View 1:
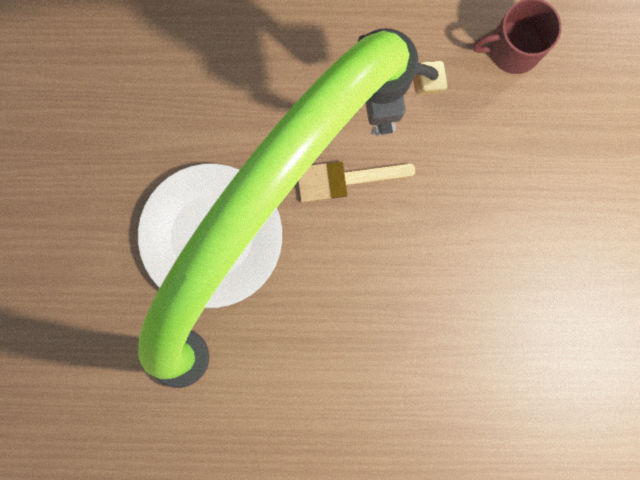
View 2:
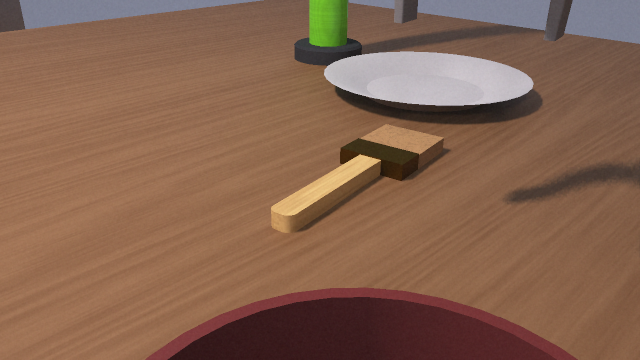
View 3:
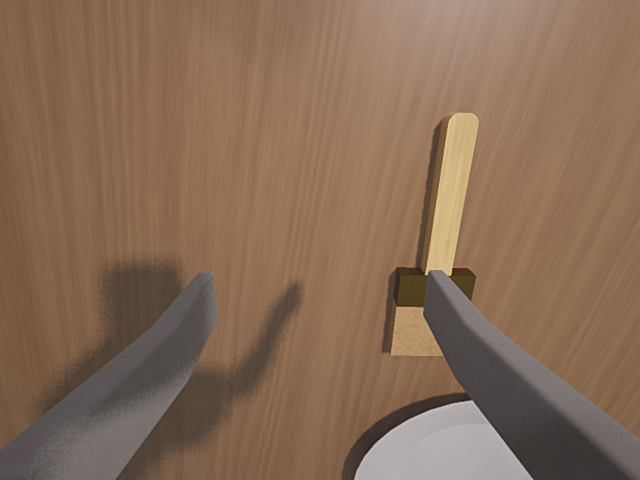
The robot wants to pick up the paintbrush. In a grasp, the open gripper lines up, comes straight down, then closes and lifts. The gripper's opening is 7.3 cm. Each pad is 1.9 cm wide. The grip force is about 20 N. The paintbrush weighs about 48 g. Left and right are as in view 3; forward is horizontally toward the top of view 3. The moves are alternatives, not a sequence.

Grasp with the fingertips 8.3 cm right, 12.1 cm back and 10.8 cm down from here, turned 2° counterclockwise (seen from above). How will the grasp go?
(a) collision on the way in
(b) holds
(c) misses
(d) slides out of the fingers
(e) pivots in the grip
c

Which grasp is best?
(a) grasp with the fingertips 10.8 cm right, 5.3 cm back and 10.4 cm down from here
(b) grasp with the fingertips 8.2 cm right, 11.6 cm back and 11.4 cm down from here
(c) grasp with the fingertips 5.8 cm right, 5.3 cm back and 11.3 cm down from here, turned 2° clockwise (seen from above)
(b)

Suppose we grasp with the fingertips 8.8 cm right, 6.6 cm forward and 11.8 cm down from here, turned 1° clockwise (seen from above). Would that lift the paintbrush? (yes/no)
no

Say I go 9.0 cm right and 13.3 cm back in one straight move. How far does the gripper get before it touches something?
All the way

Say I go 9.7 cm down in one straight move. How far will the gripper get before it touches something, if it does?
All the way
